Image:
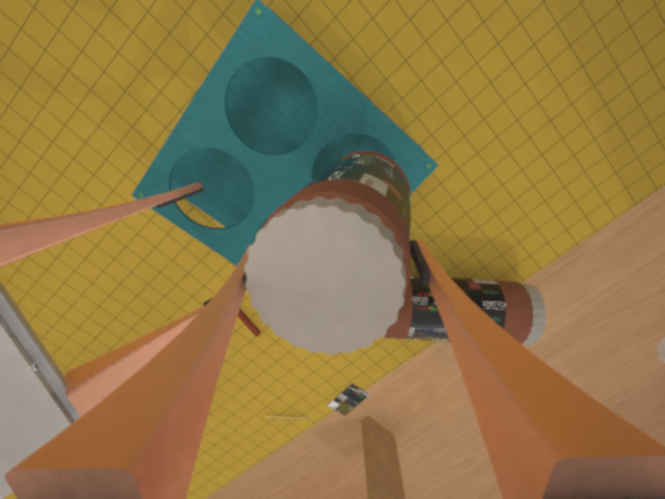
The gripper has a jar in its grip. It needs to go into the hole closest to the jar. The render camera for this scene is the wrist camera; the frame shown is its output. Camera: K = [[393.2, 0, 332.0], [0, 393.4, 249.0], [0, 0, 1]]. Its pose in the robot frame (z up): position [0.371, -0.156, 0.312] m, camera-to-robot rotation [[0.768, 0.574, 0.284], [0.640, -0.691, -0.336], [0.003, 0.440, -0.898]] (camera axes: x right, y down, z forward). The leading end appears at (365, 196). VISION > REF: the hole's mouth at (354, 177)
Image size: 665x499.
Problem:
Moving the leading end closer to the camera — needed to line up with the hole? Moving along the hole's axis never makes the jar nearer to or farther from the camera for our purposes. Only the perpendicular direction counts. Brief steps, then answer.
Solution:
Leading end at (365, 196), hole at (354, 177)
Gap along the axis ≈ 36.5 mm
Pushed straight in, it lands at (361, 181)
Its miss has a component of 5.2 px farther from the camera
Scale that way ≈ 1.27 px/mm
Offset = 5.2 / 1.27 = 4.1 mm
=> yes
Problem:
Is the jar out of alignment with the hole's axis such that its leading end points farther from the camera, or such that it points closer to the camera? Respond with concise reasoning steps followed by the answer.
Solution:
Leading end at (365, 196)
50 mm back along its center line: (355, 215)
If it were straight, that would be at (372, 224)
The difference has a component of 11.0 px closer to the camera
At about 1.63 px/mm, that's 11.0 / 1.63 = 6.7 mm
Its back end leans asin(6.7 / 50) = 8° that way, so its leading end points farther from the camera
=> farther
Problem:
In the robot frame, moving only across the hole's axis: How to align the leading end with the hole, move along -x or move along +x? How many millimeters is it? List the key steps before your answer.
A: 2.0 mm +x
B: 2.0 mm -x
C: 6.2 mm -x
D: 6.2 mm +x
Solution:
Move right ≈ -4.9 mm, along [0.60, 0.80, 0.00]
Move farther from the camera ≈ -4.1 mm, along [0.80, -0.60, 0.00]
x: -4.9 × 0.6 + -4.1 × 0.8 = -6.2 mm
=> C
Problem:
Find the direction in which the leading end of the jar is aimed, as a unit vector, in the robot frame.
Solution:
[0.20, 0.05, -0.98]
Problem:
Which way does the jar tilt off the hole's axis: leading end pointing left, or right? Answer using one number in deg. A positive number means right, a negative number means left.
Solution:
9
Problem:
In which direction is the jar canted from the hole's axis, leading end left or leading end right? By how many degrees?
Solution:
right, 9 degrees
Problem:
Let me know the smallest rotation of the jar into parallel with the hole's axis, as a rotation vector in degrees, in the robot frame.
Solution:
[-3, 12, 0]
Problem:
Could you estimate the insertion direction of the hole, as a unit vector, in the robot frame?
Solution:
[0.00, 0.00, -1.00]
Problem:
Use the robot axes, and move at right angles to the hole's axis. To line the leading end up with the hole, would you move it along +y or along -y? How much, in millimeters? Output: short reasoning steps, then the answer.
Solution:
Move right ≈ -4.9 mm, along [0.60, 0.80, 0.00]
Move farther from the camera ≈ -4.1 mm, along [0.80, -0.60, 0.00]
y: -4.9 × 0.8 + -4.1 × -0.6 = -1.5 mm
=> -y, 1.5 mm
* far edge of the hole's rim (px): (363, 216)
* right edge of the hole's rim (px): (396, 167)
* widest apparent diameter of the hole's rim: 86 px
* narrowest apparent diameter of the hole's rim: 83 px
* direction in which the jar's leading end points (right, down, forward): [0.19, -0.35, 0.92]
